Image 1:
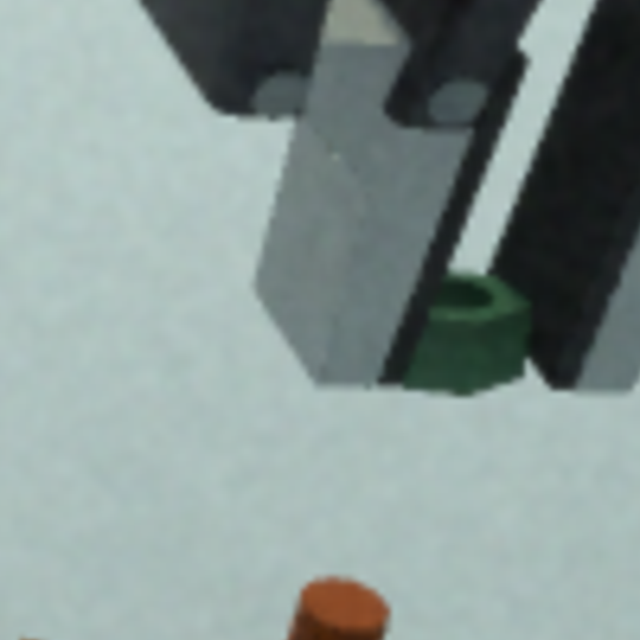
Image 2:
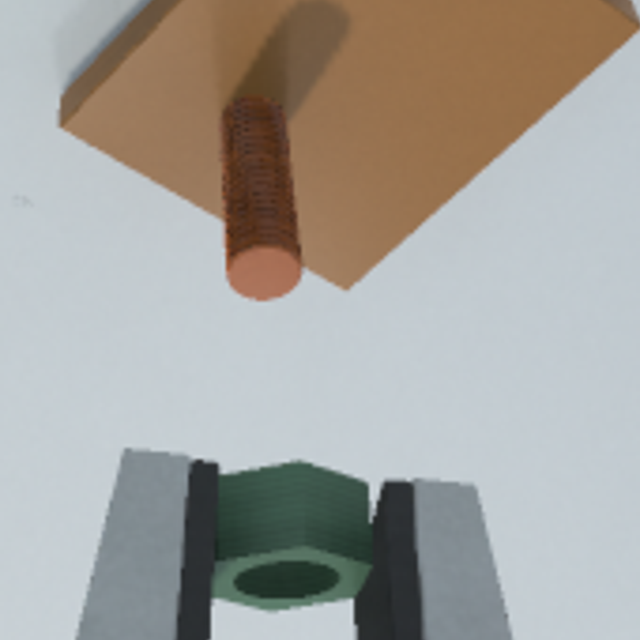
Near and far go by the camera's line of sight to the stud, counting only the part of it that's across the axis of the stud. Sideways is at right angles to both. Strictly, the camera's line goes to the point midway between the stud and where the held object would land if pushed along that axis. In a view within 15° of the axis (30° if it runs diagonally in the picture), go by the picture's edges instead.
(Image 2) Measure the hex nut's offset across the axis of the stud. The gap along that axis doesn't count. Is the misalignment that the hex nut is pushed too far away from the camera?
No

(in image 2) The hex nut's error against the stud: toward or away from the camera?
Toward

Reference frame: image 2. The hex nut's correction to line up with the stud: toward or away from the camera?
Away

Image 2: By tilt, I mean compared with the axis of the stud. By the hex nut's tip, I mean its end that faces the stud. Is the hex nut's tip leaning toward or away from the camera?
It's leaning toward the camera.

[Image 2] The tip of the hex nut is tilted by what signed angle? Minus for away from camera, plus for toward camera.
+15°

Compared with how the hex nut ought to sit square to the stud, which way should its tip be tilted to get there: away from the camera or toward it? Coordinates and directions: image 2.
Away from the camera
